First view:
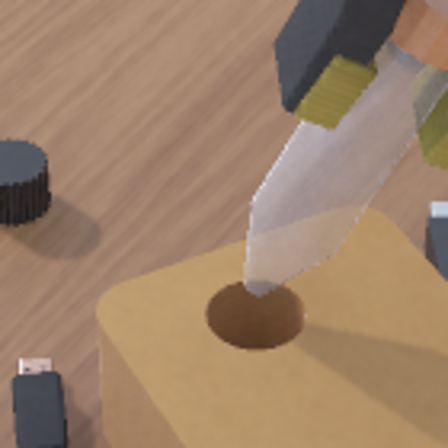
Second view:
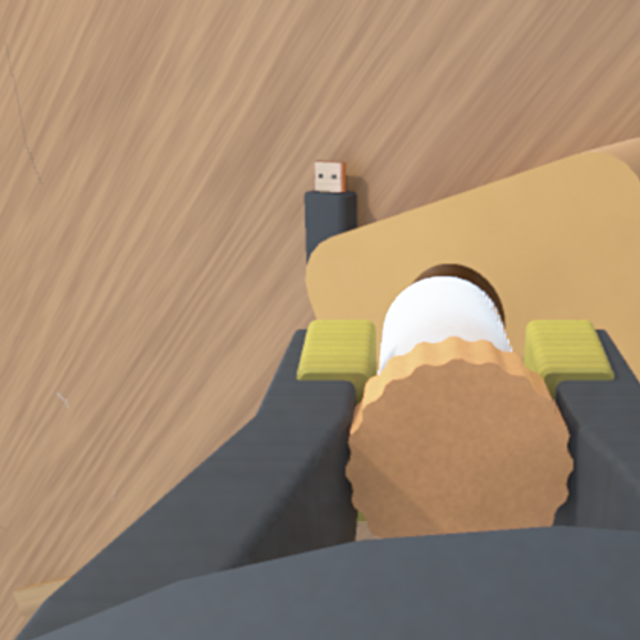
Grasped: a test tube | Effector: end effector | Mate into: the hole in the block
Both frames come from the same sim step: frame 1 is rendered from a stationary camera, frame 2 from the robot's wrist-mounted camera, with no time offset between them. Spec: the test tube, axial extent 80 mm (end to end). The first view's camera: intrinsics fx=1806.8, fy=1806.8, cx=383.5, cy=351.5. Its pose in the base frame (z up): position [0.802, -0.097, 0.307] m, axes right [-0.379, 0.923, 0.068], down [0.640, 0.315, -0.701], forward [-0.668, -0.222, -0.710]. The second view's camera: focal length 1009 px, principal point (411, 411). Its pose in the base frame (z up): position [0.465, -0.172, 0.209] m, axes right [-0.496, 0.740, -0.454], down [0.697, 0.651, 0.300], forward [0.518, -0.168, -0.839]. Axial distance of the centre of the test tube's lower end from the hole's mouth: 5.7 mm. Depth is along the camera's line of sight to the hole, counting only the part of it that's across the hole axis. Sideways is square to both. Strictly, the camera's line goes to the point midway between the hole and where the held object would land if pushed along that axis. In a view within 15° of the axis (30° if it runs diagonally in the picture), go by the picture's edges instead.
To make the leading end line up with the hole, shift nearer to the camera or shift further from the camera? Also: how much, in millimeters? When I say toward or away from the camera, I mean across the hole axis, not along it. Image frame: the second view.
Further, 1.1 mm
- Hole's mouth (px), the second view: (453, 318)
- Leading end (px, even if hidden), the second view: (440, 312)
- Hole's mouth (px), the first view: (256, 314)
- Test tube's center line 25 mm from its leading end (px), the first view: (310, 201)
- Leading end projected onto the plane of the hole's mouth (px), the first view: (253, 306)
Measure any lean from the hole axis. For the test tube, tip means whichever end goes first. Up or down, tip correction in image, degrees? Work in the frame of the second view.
Down 12°
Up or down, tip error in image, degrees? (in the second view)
Up 12°
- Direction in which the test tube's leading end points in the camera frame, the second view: [0.00, -0.31, 0.95]
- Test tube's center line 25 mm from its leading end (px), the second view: (444, 346)
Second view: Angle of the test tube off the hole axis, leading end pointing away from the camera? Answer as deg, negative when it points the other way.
24
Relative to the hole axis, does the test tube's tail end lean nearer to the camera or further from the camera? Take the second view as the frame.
Nearer
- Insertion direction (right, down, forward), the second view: [0.45, -0.30, 0.84]
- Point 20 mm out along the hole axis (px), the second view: (405, 344)
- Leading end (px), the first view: (254, 287)
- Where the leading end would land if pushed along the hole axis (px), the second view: (452, 306)
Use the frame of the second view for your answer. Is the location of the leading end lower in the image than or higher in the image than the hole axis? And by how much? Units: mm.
Higher, 2.2 mm
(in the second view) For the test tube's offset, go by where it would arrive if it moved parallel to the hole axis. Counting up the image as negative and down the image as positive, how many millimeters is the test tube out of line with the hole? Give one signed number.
-2.2 mm
